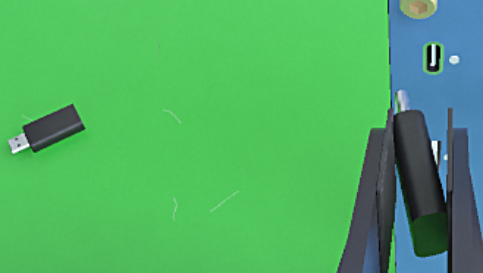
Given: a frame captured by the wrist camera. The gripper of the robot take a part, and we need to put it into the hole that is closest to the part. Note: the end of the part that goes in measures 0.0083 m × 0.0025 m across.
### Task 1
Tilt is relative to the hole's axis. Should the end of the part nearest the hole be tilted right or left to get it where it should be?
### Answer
right
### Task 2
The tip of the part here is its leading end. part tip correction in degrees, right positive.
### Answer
13.0
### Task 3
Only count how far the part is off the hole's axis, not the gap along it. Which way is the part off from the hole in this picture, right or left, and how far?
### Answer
Left, 6 mm
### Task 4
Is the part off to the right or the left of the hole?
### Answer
It's off to the left.
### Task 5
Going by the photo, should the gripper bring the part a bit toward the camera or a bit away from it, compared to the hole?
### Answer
A bit toward the camera, 3 mm.
